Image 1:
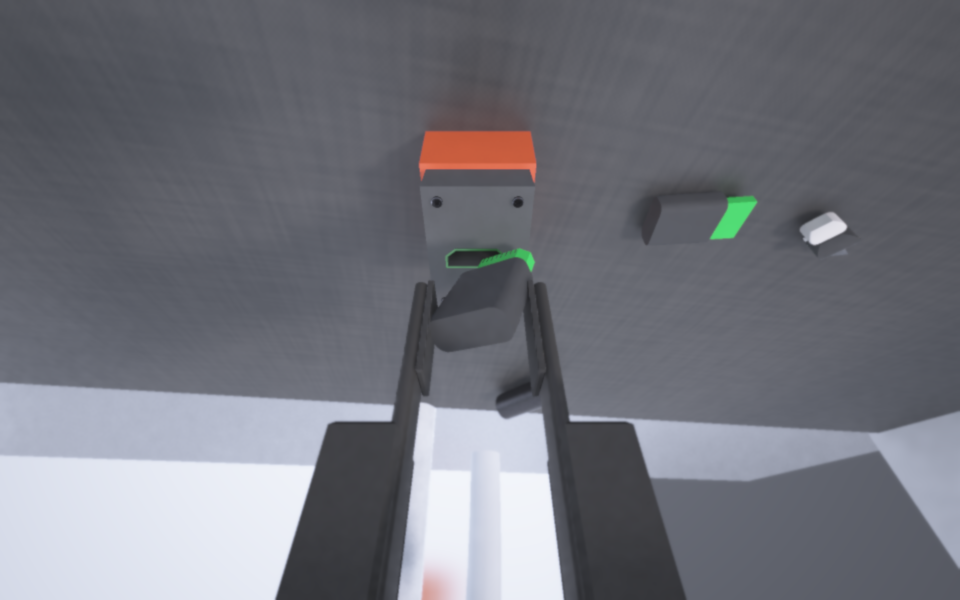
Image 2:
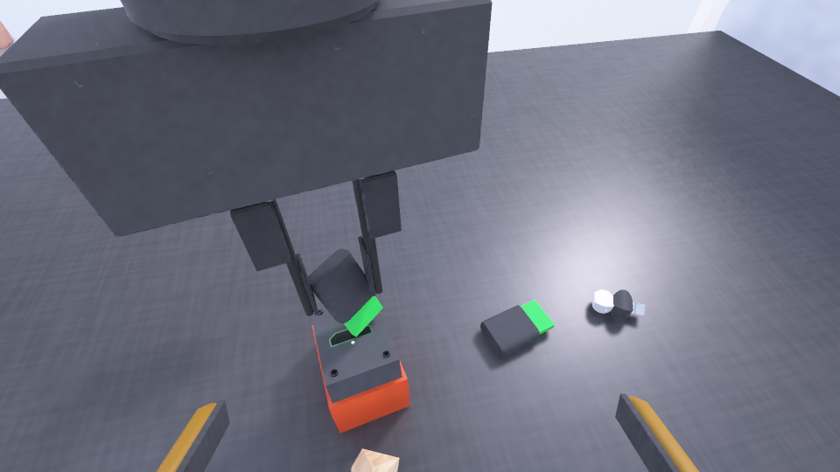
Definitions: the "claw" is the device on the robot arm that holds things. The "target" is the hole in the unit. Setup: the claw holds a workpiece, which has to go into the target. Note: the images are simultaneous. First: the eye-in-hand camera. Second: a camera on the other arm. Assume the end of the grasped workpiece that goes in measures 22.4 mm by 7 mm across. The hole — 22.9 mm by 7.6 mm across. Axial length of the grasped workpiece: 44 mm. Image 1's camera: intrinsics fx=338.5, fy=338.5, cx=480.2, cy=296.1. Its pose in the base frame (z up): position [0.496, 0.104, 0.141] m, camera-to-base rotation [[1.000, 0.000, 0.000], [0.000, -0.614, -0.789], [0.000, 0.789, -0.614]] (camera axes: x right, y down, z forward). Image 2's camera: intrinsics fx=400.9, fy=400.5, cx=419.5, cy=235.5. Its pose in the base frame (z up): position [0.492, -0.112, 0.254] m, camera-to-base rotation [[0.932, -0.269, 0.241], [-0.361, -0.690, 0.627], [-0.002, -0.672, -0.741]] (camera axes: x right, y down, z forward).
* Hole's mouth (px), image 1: (476,258)
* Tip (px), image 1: (504,261)
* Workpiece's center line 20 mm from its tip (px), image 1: (490,288)
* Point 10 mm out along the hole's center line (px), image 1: (475,273)
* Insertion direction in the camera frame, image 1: [0.00, -0.65, 0.76]
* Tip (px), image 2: (366,320)
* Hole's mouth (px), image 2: (350,334)
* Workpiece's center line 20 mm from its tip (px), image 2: (350,297)
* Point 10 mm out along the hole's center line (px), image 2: (347,322)
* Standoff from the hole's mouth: 4.9 mm
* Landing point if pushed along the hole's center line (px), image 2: (367,326)
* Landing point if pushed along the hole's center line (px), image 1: (503,254)
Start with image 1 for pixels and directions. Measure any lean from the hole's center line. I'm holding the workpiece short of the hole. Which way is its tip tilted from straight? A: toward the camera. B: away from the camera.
B
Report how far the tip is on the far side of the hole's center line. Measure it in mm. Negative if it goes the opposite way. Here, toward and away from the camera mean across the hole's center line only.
-1.2
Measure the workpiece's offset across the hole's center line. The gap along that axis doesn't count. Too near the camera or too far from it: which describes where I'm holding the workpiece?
Too near the camera.
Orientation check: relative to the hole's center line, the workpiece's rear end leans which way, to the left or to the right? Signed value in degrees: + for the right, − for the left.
-16
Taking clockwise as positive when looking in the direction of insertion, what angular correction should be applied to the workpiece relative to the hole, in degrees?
27°
